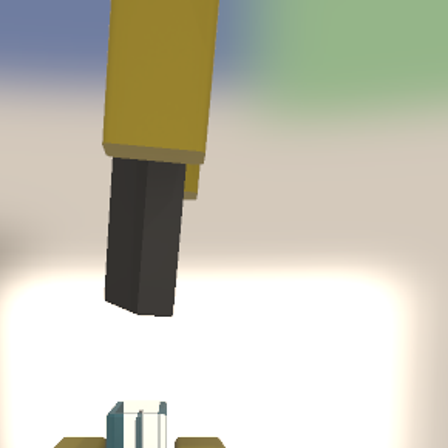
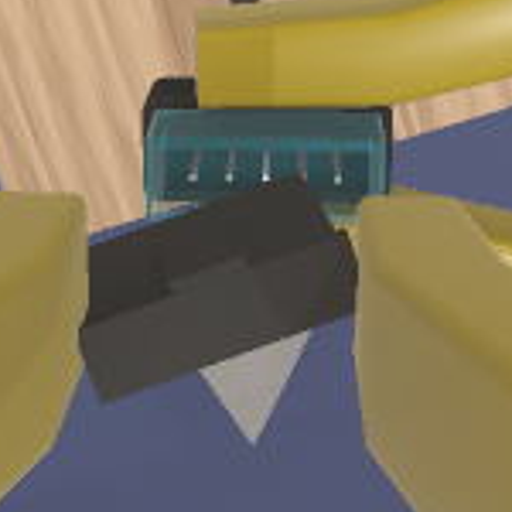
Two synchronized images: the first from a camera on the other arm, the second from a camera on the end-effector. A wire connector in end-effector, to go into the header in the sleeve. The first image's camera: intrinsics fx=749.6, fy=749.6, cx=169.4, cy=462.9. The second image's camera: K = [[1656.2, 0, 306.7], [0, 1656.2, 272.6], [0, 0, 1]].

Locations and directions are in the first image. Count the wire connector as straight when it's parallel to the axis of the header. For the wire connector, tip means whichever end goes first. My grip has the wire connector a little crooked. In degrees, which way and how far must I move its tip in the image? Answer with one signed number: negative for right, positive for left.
-5°
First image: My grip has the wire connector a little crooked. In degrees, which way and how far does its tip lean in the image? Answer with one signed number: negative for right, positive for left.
5°
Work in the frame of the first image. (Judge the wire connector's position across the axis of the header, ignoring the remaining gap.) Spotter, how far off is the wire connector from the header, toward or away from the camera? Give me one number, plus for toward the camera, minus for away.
-6.4 mm
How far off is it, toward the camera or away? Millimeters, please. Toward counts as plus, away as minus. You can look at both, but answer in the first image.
-6.4 mm
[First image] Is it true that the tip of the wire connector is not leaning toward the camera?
Yes
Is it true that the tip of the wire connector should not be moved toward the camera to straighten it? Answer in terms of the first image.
No
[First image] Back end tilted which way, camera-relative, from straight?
Toward the camera.
